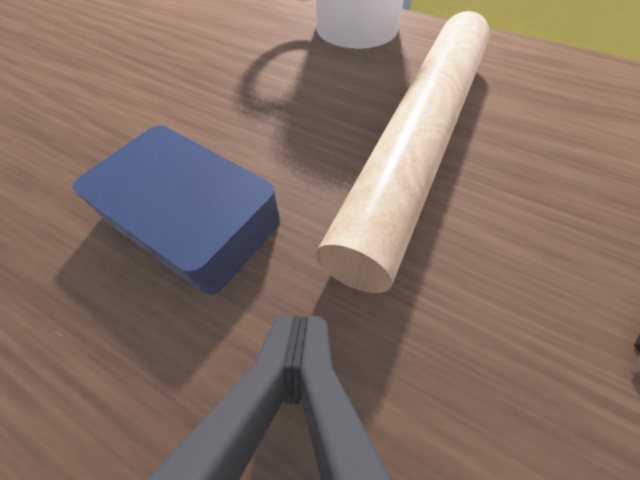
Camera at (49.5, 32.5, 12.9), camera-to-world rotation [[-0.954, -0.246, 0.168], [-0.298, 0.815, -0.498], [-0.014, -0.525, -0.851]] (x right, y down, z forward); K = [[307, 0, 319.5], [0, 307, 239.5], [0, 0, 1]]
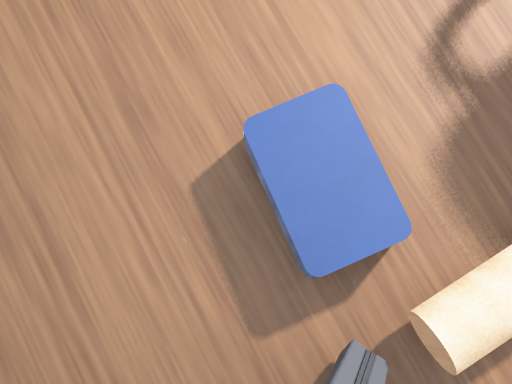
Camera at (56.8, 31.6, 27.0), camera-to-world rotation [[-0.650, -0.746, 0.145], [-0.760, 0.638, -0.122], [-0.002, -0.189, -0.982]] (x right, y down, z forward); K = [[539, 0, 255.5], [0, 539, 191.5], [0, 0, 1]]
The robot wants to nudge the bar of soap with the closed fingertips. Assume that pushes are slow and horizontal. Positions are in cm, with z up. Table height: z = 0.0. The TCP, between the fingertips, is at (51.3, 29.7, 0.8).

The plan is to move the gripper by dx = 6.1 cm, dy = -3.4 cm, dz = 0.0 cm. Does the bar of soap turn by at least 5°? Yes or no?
No

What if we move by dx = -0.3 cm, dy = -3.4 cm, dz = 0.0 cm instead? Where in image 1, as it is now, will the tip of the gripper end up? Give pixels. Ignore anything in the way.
(331, 259)

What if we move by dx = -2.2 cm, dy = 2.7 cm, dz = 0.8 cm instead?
(335, 429)

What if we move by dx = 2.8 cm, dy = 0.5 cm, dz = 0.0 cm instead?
(229, 322)

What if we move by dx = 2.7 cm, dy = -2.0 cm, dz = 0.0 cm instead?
(257, 268)
